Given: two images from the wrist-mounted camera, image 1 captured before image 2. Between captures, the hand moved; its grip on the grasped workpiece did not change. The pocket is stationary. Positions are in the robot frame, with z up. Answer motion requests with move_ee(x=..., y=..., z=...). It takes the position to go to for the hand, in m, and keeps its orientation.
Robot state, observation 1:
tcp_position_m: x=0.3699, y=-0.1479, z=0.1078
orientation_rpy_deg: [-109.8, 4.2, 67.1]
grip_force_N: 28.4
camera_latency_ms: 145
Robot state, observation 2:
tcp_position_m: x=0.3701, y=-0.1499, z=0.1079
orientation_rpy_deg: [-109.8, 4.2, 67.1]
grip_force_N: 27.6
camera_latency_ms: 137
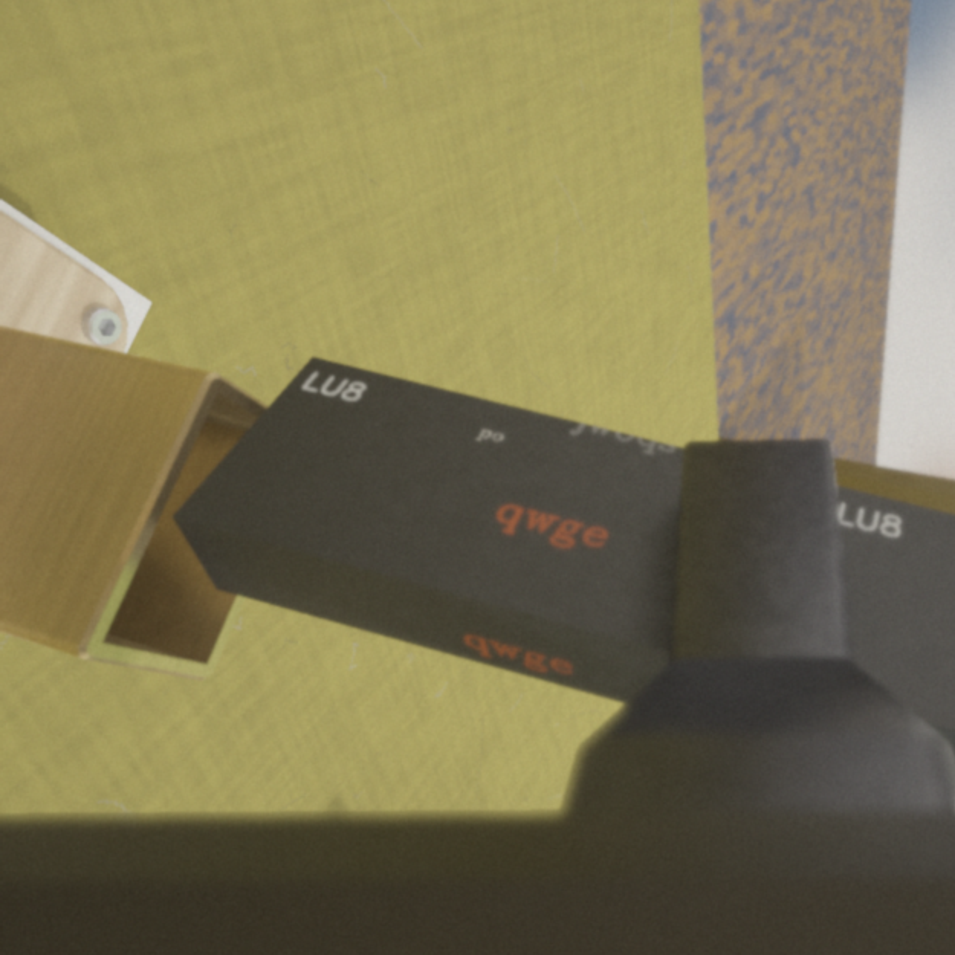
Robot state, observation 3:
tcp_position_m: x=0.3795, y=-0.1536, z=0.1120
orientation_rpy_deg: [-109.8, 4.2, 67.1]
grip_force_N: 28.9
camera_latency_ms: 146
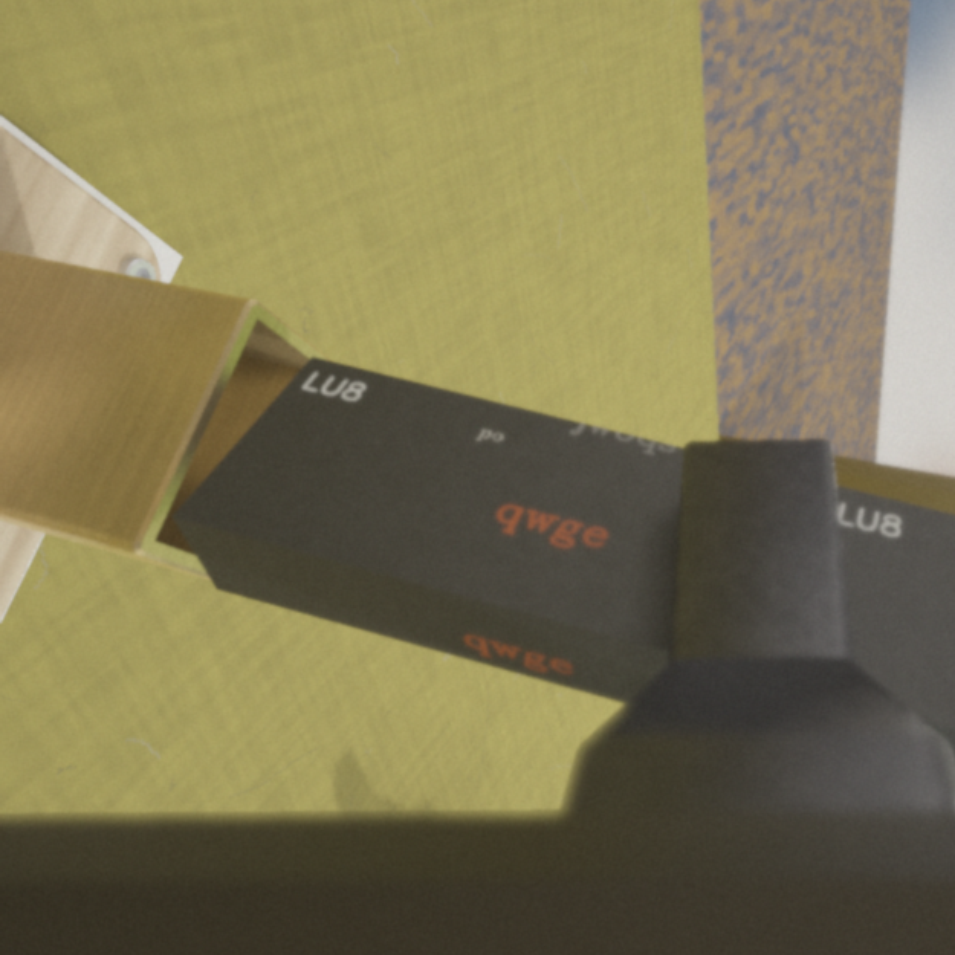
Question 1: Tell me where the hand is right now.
x=0.3795, y=-0.1536, z=0.1120
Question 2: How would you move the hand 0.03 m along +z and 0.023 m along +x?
move_ee(x=0.4025, y=-0.1536, z=0.1420)
